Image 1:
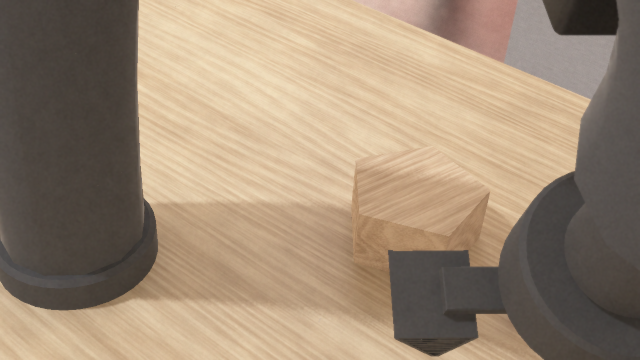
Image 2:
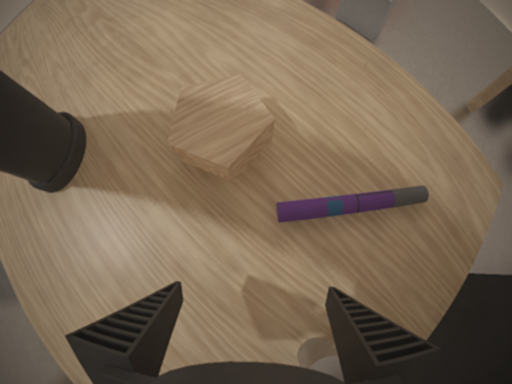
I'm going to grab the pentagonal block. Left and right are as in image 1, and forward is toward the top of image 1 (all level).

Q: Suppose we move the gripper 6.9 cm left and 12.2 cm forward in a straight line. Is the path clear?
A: Yes
